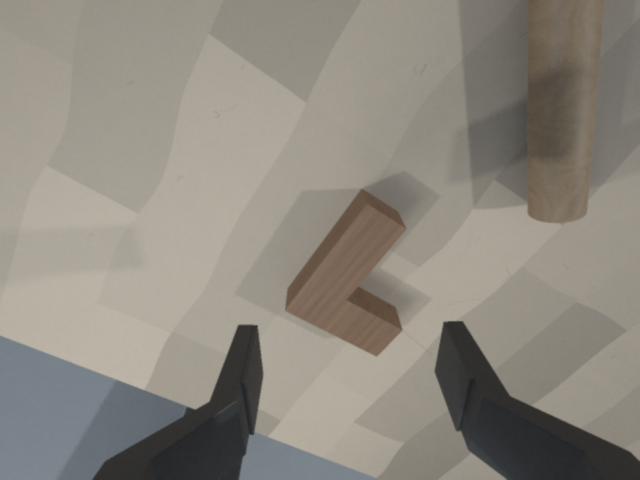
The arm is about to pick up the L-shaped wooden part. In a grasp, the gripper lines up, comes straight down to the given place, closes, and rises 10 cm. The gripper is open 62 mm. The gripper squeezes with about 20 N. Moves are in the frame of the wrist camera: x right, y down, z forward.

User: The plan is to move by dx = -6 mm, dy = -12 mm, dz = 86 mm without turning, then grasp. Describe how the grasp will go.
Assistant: It's held firmly, and lifts cleanly.

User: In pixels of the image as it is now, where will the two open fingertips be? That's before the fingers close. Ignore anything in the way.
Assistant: (274, 285) and (381, 283)

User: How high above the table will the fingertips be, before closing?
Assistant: 11 mm

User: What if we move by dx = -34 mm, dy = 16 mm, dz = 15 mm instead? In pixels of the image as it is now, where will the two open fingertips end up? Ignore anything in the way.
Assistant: (180, 380) and (339, 377)

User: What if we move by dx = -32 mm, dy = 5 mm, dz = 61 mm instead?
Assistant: (218, 324) and (339, 322)

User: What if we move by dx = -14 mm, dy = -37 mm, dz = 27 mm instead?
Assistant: (238, 244) and (385, 241)

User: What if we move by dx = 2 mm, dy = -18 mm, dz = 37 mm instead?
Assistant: (279, 285) and (417, 283)

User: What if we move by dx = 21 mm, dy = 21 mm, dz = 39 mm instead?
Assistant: (321, 370) and (457, 367)

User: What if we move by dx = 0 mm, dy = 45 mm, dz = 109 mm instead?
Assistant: (288, 369) and (384, 367)

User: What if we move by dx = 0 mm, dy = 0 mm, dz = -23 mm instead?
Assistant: (248, 374) and (463, 370)

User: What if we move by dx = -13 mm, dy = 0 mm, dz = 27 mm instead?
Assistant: (239, 331) and (386, 328)
